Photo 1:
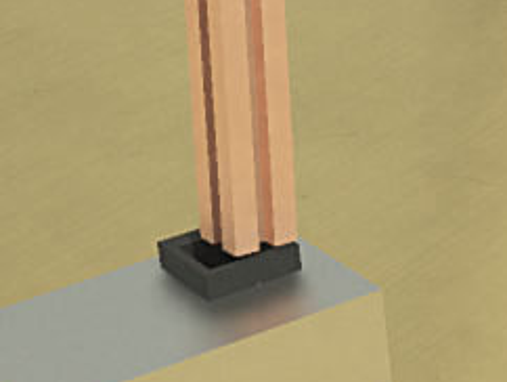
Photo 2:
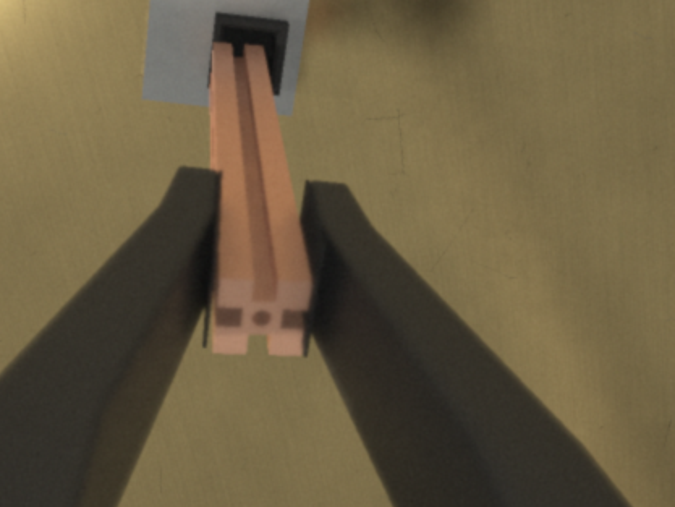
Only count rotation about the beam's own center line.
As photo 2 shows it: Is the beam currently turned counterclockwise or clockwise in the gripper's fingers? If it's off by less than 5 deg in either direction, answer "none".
none
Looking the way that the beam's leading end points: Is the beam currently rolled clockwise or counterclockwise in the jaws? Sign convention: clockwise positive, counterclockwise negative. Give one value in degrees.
-2
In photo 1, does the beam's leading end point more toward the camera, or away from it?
Away
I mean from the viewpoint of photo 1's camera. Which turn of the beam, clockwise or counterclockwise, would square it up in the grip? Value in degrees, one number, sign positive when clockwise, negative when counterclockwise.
2
